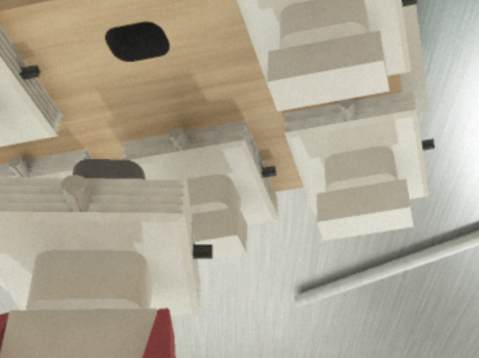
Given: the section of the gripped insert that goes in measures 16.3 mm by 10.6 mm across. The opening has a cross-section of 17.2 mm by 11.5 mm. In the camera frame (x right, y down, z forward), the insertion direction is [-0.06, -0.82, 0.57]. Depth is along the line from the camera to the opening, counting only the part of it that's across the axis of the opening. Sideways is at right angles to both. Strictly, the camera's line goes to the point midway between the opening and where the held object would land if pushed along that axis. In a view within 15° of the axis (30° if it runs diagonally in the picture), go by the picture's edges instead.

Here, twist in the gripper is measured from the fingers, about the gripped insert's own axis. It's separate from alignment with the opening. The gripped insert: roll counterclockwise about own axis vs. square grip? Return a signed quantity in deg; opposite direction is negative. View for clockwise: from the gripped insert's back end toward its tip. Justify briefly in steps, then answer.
Across its tip, its midline runs from [77, 173] to [143, 174]
Square in the fingers, that would run from [77, 175] to [143, 172]
So it's rolled about 5° clockwise
=> -5

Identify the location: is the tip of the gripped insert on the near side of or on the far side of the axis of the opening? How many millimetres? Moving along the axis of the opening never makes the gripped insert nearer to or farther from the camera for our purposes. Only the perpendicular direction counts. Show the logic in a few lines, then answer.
Tip at [110, 173], opening at [137, 42]
Gap along the axis ≈ 49.5 mm
Pushed straight in, it lands at [137, 48]
Its miss has a component of 6.2 px to the far side
Scale that way ≈ 2.91 px/mm
Offset = 6.2 / 2.91 = 2.1 mm
=> far side, 2.1 mm

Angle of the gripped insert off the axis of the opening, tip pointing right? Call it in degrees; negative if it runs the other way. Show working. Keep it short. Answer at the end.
Tip at [110, 173]
30 mm back along its center line: [96, 275]
If it were straight, that would be at [90, 272]
The difference has a component of 6.4 px right
At about 4.93 px/mm, that's 6.4 / 4.93 = 1.3 mm
Its back end leans asin(1.3 / 30) = 2° that way, so its tip points left
=> -2

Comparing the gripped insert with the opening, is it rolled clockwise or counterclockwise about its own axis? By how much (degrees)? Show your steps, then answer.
Across its tip, its midline runs from [77, 173] to [143, 174]
Matched to the opening, that would run from [80, 179] to [141, 168]
So it's rolled about 17° clockwise
=> clockwise, 17 deg

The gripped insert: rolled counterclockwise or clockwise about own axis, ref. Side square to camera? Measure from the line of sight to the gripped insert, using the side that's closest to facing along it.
counterclockwise

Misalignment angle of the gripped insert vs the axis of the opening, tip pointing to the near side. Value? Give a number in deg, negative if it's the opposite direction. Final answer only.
+1

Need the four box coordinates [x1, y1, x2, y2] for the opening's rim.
[104, 21, 169, 62]

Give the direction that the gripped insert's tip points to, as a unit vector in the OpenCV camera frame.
[-0.09, -0.84, 0.54]

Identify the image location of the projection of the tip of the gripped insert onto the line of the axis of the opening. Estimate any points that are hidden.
[111, 167]
